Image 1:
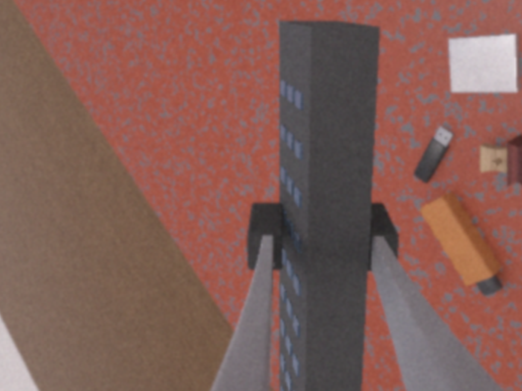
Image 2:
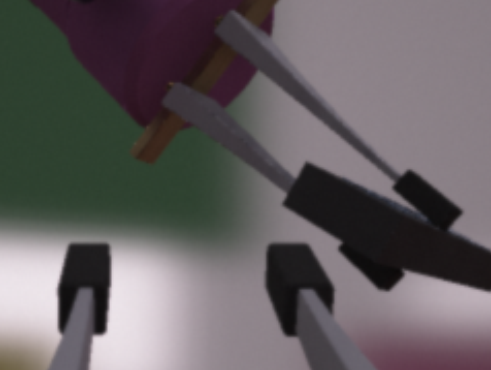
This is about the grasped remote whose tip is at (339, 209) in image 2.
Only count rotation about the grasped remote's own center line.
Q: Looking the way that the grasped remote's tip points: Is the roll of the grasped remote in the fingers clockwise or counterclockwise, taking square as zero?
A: Clockwise
